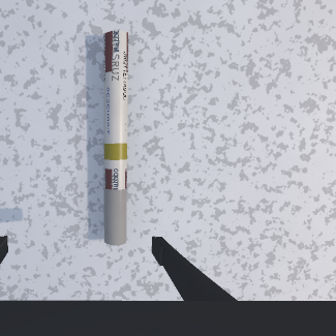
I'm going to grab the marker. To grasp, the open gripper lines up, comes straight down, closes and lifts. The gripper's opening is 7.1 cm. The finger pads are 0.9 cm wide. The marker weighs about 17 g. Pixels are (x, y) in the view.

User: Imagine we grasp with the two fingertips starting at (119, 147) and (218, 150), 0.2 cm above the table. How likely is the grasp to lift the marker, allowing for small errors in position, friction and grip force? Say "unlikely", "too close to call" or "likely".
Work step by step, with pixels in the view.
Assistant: Way in: a finger hits the marker at (116, 153).
Answer: unlikely
